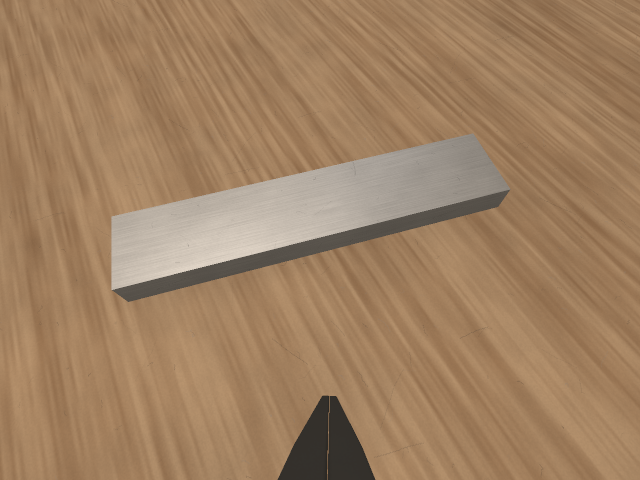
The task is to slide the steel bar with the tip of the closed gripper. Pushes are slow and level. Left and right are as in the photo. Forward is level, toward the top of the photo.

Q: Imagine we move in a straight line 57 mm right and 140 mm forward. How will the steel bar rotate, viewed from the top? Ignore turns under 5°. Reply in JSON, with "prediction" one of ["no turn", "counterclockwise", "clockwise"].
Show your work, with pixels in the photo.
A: The push goes from [329, 400] to [423, 139].
In the photo, it goes mostly up.
The center of mass is at [313, 211].
The push's line passes right of the center of mass.
Pushing up, right of the center of mass, turns it counterclockwise.
Answer: {"prediction": "counterclockwise"}

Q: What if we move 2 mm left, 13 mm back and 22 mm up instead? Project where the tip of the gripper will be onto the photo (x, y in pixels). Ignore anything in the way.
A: [325, 435]

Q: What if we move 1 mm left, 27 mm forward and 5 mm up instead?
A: [326, 329]
